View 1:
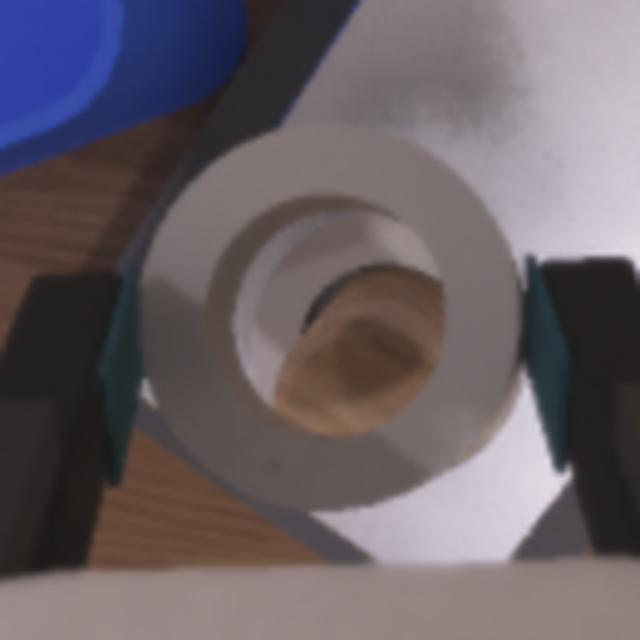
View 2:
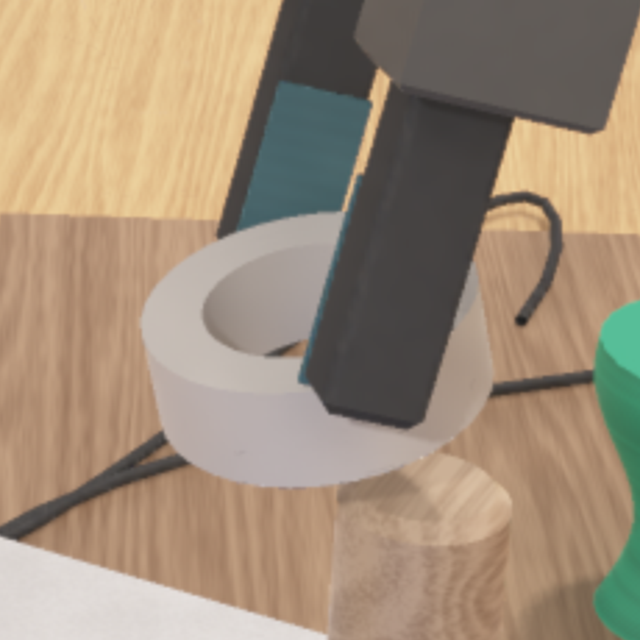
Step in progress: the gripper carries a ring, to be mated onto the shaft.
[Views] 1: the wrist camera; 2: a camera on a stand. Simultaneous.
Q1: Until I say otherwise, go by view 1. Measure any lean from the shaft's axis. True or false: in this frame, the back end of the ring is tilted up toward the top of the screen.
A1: True
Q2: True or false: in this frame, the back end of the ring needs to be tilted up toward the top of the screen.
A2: False
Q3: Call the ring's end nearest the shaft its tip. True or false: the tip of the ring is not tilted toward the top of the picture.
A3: True
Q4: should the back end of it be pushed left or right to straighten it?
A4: right
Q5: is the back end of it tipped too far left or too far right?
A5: left
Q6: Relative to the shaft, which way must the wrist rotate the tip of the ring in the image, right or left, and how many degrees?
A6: Left, 2 degrees
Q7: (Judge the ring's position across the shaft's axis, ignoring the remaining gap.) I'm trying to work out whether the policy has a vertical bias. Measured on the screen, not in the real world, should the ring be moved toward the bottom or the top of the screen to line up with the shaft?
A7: Bottom
